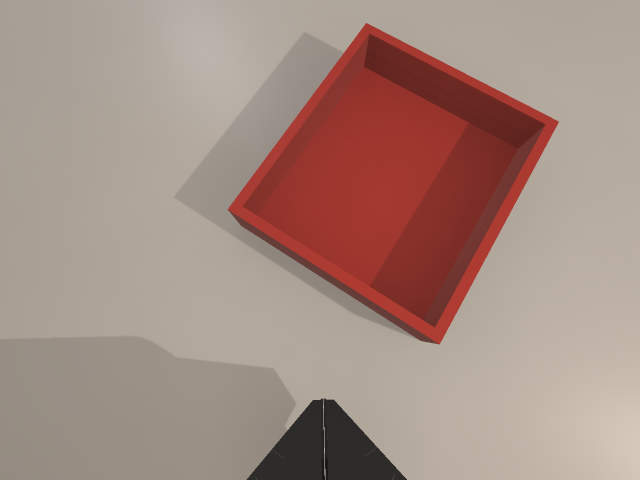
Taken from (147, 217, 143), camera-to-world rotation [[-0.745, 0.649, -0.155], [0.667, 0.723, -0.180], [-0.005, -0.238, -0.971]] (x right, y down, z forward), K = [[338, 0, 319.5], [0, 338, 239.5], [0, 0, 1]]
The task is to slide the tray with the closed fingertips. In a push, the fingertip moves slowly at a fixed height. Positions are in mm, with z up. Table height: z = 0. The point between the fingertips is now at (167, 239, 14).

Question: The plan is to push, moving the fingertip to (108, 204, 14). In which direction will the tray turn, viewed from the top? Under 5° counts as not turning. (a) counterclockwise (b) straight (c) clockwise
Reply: b

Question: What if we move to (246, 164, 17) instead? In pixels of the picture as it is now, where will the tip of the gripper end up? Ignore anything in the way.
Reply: (5, 403)

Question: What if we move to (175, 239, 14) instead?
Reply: (305, 426)
